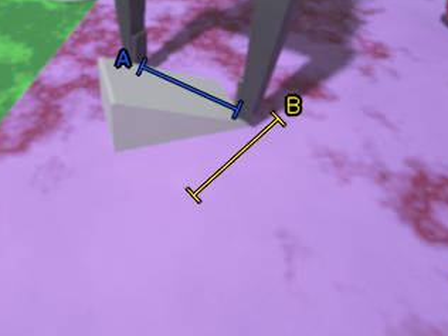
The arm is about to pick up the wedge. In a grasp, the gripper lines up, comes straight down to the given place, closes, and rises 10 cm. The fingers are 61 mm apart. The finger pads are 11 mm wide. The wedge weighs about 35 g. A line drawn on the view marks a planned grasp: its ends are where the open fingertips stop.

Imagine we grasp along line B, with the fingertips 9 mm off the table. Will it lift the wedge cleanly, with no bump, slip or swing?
No.
